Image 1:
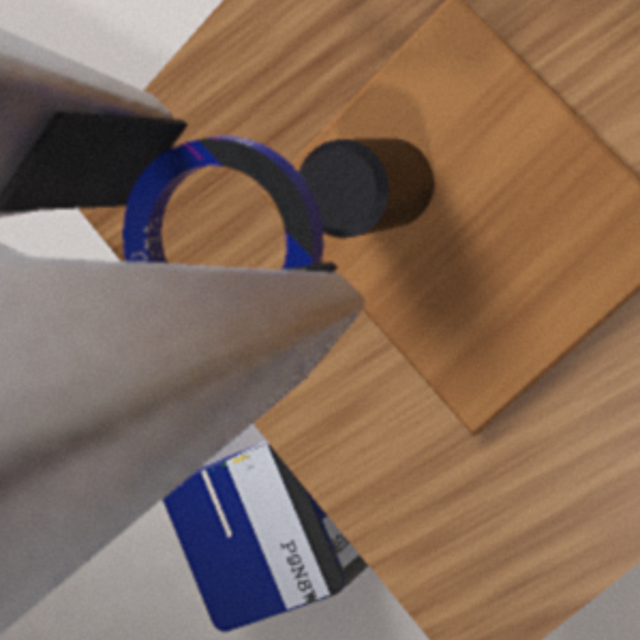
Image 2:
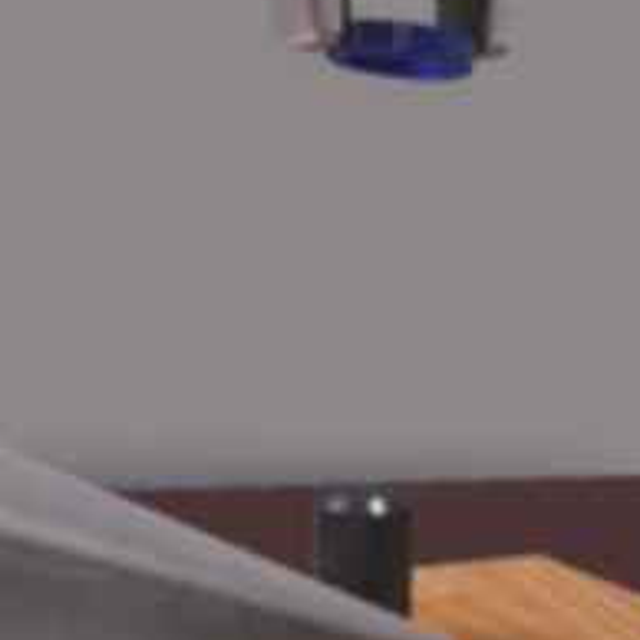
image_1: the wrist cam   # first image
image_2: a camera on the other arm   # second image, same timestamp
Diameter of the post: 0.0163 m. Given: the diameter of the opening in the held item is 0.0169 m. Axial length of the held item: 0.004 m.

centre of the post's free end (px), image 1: (338, 189)
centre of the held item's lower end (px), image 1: (228, 236)
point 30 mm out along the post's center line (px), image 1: (262, 198)
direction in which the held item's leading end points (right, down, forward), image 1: [0.38, -0.07, 0.92]
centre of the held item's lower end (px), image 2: (399, 66)
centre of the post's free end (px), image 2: (362, 493)
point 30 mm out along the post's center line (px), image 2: (361, 302)
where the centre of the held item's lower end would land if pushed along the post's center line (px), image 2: (398, 483)
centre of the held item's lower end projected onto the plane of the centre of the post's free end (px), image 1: (405, 205)
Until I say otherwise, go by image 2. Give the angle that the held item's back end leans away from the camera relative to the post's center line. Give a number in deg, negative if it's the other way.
2
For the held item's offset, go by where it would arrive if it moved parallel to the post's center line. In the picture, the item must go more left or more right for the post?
More left
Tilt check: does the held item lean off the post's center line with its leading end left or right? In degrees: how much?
left, 4°
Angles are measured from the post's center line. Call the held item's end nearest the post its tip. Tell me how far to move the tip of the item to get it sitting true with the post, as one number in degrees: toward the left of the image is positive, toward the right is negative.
-4°
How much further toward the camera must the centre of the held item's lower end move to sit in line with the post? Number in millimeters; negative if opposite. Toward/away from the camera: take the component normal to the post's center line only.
10
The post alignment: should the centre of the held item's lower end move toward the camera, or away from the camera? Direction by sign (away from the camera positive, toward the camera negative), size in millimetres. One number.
-10
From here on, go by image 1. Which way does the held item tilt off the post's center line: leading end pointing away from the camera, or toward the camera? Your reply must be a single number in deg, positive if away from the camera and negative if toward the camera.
3
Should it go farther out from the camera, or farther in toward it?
Farther out from the camera, 11 mm.
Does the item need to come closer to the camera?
No.
